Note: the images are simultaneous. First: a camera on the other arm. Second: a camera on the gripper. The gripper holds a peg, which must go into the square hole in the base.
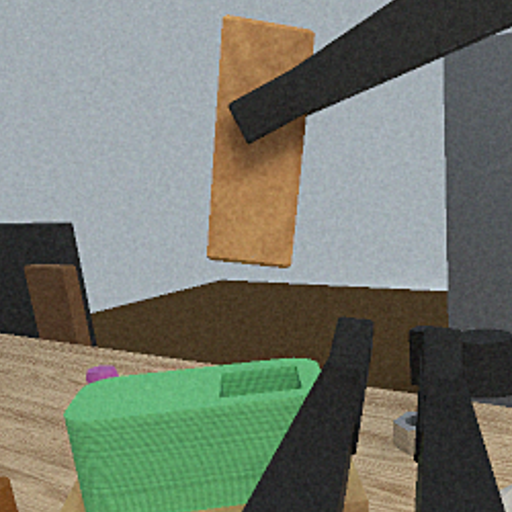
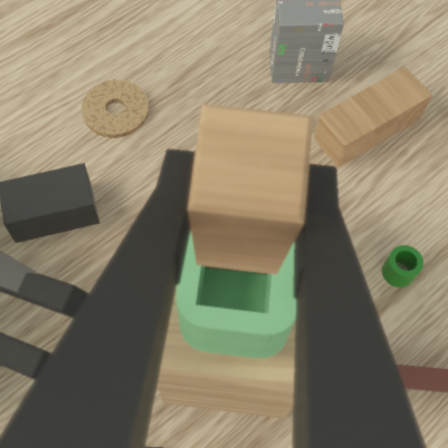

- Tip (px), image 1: [248, 260]
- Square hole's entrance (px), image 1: [259, 380]
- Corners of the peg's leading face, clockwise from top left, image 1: [213, 252], [281, 259], [286, 268], [210, 260]
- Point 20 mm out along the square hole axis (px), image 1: [253, 321]
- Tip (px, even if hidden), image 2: [240, 231]
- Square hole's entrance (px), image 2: [235, 275]
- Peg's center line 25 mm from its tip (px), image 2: [244, 210]
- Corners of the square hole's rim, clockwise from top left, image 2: [204, 239], [274, 247], [268, 313], [195, 305]
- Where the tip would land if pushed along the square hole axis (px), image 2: [235, 277]
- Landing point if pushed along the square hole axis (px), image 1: [262, 380]

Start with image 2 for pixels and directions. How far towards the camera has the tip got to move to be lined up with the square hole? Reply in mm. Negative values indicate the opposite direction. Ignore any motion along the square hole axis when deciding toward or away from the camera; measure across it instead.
-1

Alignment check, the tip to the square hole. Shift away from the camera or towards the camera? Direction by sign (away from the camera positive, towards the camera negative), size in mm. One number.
+1

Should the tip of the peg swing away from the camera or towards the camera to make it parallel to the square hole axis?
Towards

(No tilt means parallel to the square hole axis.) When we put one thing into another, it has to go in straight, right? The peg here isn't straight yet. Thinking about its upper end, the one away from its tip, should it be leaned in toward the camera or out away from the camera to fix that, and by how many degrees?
Out away from the camera, 12 degrees.
